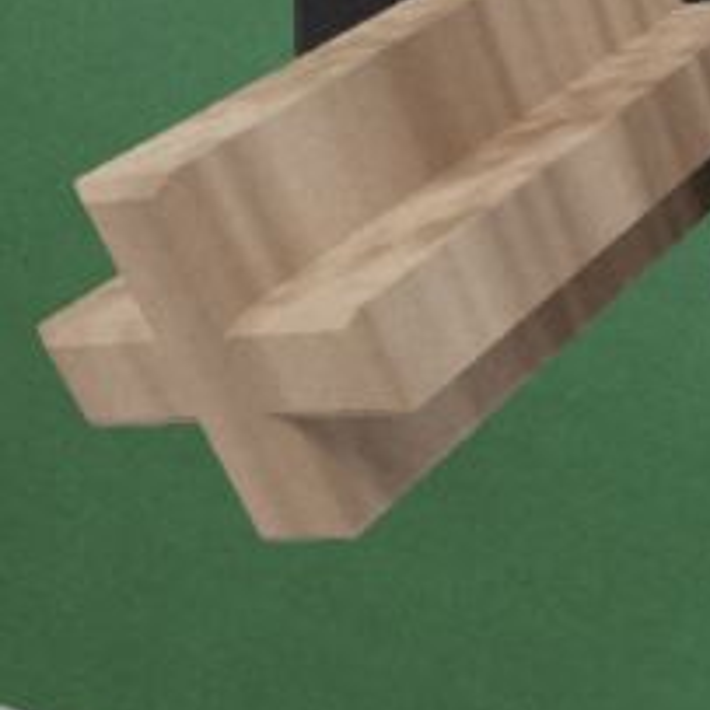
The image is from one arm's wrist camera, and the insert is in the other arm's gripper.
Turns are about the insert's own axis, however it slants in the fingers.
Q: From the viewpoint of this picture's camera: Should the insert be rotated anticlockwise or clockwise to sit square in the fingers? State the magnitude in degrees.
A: clockwise, 29°

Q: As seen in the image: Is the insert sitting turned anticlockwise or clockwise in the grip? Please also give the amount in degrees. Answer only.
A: anticlockwise, 29°
